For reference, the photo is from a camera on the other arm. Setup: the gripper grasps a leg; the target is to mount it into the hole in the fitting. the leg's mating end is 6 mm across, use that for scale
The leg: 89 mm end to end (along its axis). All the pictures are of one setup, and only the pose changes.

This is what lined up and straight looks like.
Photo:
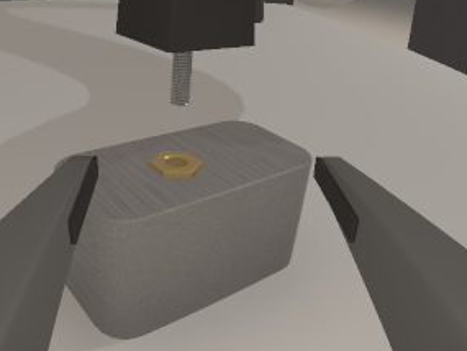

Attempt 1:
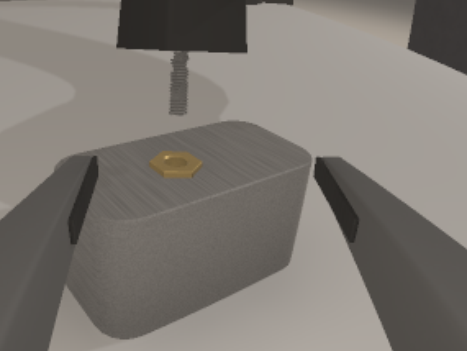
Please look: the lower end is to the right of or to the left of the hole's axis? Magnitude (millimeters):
left, 0.3 mm
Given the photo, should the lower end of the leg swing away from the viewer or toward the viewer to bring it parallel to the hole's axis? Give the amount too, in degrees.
away, 12°
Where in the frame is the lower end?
[178, 114]

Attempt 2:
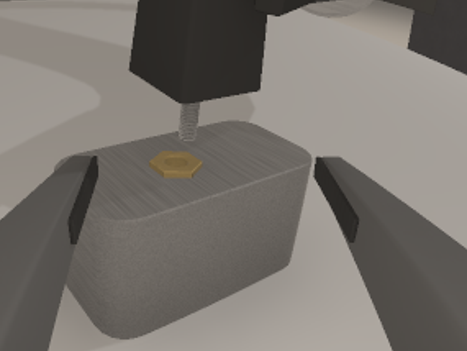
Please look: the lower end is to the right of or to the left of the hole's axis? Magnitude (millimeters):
right, 2.9 mm
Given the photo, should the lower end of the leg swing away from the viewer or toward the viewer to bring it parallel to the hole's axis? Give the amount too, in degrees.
toward, 4°
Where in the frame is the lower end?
[186, 137]

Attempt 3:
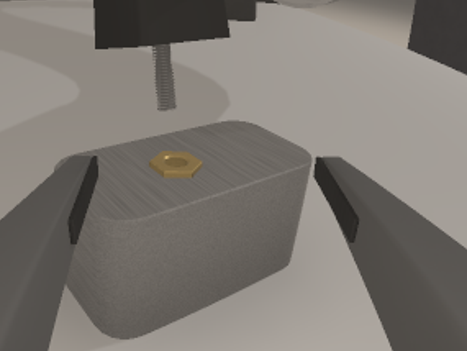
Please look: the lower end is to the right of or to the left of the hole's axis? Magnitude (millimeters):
left, 3.6 mm
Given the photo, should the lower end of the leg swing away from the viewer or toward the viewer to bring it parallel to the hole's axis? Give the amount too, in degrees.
away, 10°
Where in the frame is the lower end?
[167, 109]

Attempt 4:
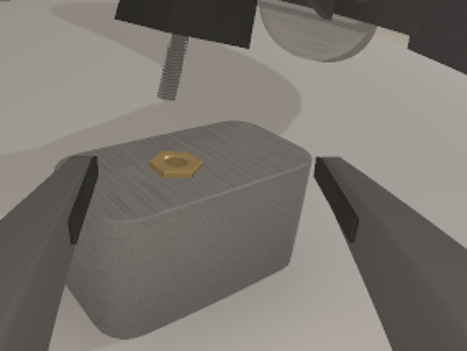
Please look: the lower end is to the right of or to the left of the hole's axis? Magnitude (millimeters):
left, 4.1 mm
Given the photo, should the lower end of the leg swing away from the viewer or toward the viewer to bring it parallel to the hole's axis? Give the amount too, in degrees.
away, 8°
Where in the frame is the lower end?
[166, 99]

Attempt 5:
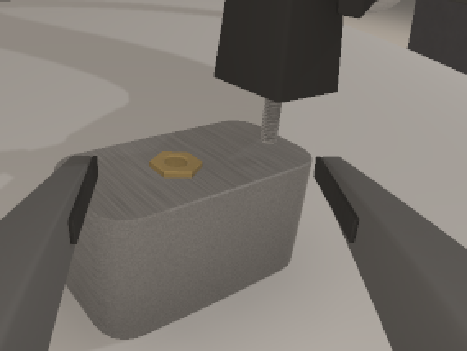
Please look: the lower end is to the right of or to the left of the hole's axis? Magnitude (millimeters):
right, 29.1 mm
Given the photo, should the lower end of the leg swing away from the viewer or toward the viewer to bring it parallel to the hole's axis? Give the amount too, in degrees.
0°
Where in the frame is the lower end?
[268, 140]

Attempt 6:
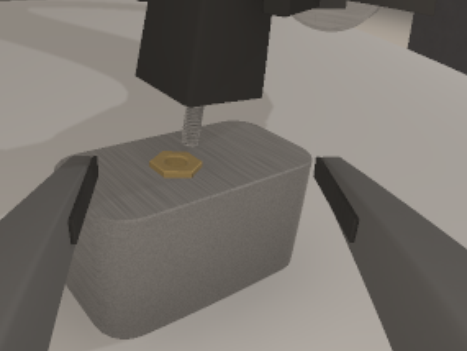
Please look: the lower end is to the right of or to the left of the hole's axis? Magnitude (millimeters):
right, 3.9 mm
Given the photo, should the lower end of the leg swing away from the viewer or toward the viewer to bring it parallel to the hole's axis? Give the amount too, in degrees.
toward, 1°
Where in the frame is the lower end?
[189, 142]

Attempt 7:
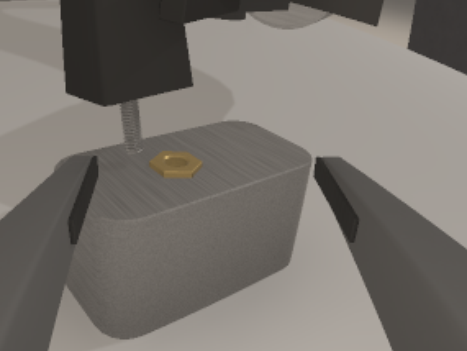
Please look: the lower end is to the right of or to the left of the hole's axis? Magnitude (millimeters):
left, 13.4 mm
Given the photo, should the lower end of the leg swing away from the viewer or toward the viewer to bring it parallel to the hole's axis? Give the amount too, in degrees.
away, 5°
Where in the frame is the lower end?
[134, 150]
